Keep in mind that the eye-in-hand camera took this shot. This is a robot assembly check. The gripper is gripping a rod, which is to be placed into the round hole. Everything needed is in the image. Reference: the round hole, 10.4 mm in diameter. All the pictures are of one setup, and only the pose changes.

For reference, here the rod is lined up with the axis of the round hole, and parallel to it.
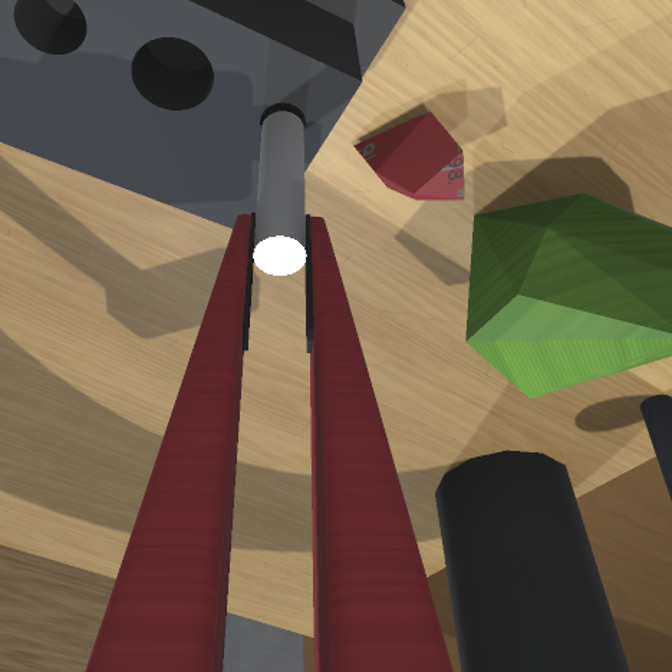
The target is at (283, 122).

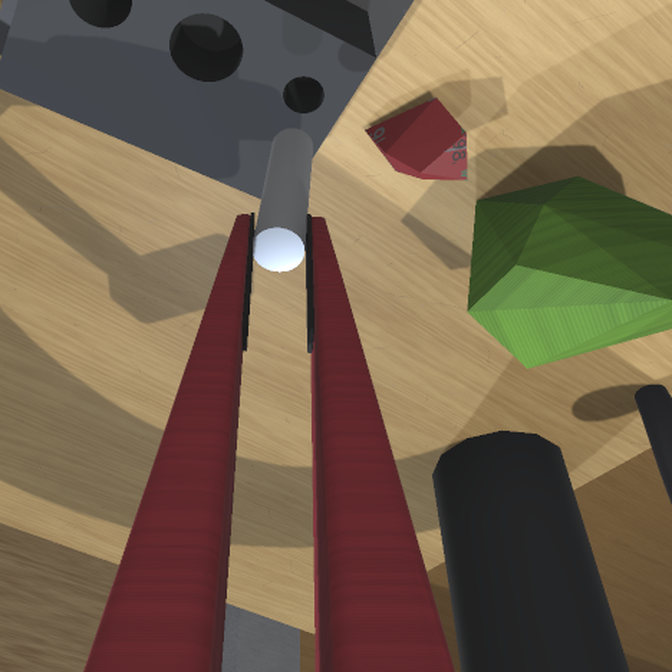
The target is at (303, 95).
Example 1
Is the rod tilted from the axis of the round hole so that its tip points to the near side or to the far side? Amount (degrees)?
far side, 6 degrees
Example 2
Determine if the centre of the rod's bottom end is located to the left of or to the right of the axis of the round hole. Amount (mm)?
left, 2 mm
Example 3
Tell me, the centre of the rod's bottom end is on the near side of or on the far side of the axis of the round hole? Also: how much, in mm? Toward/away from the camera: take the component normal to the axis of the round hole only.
far side, 2 mm
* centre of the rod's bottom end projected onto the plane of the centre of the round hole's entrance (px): (294, 101)
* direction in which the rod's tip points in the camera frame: [0.04, -0.50, 0.86]

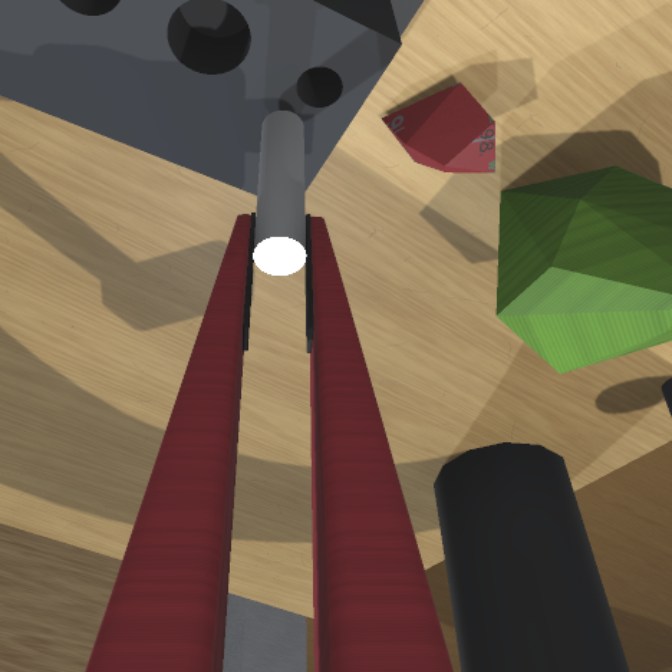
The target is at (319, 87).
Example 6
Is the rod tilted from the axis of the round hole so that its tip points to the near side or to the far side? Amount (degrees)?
0 degrees
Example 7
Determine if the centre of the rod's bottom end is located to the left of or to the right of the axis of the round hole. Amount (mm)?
left, 8 mm
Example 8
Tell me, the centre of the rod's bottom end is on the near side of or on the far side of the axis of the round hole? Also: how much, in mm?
far side, 7 mm
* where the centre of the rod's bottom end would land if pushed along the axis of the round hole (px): (283, 115)
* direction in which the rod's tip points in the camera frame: [-0.01, -0.62, 0.78]

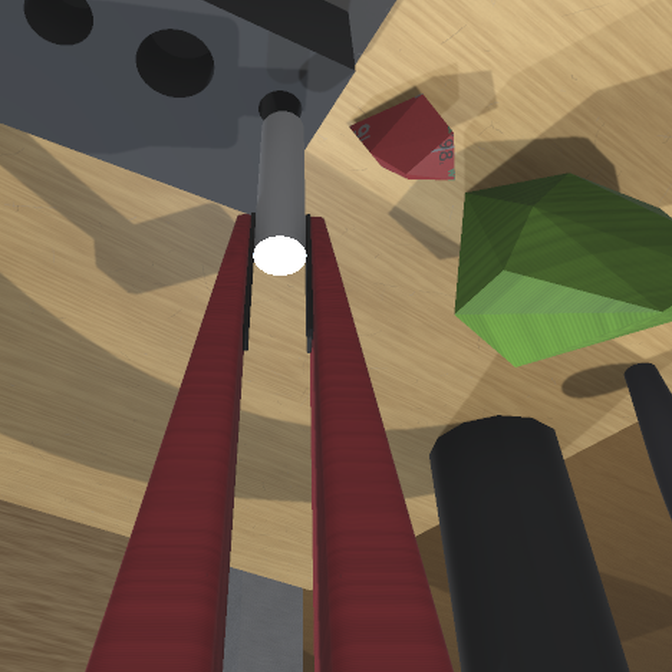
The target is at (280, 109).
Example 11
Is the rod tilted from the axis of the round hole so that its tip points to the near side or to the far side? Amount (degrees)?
far side, 3 degrees
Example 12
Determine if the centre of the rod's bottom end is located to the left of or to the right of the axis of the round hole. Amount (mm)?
right, 1 mm
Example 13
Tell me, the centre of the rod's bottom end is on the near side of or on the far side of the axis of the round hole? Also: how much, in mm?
near side, 2 mm
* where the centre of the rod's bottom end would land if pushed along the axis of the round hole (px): (283, 100)
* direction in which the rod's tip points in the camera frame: [-0.01, -0.62, 0.79]

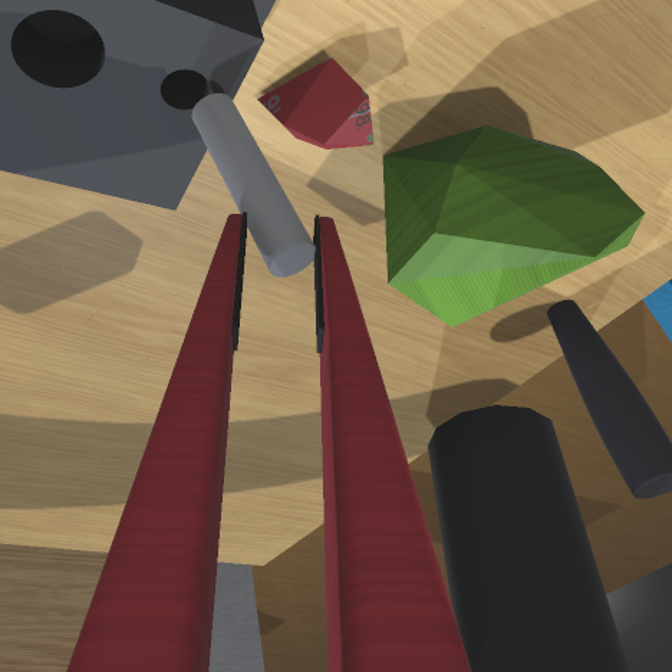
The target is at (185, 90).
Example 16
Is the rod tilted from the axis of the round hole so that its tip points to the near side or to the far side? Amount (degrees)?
near side, 8 degrees
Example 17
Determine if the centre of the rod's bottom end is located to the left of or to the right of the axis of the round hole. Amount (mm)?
right, 5 mm
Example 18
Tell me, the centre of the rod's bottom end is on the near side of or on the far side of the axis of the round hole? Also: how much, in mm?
far side, 2 mm
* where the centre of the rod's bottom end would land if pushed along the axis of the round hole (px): (210, 95)
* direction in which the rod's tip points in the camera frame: [-0.42, -0.72, 0.55]

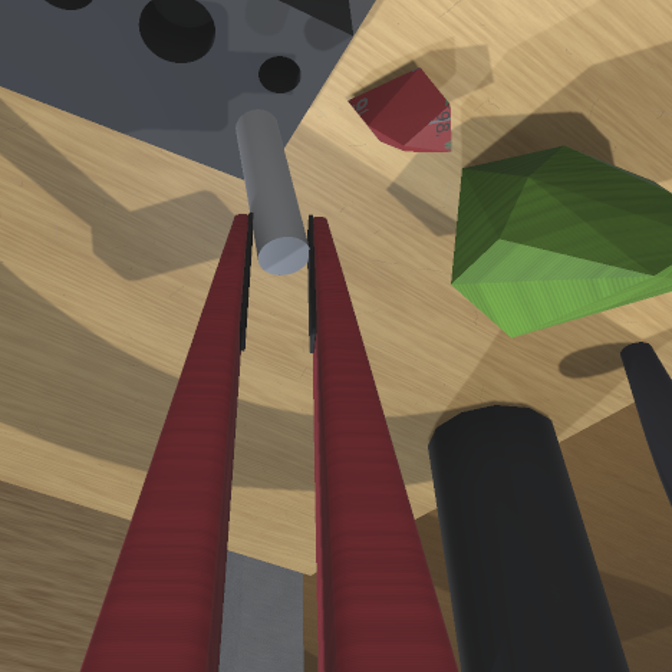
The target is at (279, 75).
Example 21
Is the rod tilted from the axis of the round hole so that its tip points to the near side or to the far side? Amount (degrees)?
far side, 2 degrees
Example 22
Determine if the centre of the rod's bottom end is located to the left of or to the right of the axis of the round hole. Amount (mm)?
left, 5 mm
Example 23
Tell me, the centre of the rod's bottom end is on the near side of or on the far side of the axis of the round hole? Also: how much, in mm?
far side, 1 mm
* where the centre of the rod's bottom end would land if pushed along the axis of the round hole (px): (260, 78)
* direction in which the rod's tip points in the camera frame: [-0.17, -0.63, 0.76]

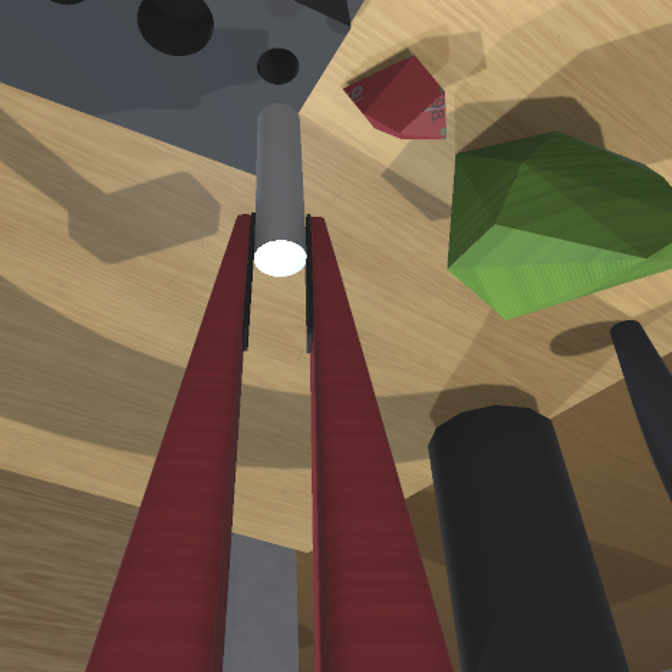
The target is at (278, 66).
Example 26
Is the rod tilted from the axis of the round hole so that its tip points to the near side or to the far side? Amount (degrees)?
0 degrees
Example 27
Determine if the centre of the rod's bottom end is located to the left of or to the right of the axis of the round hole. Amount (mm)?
0 mm
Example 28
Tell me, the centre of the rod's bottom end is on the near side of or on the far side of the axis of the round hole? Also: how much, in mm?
0 mm
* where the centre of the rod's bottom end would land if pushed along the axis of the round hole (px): (278, 66)
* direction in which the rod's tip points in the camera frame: [-0.04, -0.67, 0.74]

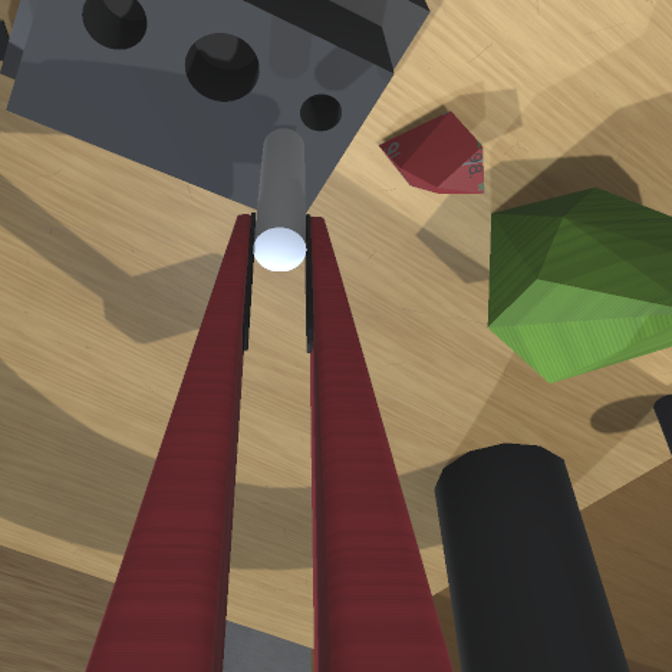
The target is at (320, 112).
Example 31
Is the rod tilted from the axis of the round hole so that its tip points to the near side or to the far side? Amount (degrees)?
far side, 5 degrees
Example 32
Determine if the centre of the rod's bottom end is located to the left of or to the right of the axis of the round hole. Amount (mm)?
left, 9 mm
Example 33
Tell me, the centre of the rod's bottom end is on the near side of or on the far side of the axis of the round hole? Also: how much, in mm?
near side, 1 mm
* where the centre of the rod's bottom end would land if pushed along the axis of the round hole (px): (284, 111)
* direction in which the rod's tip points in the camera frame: [-0.01, -0.50, 0.87]
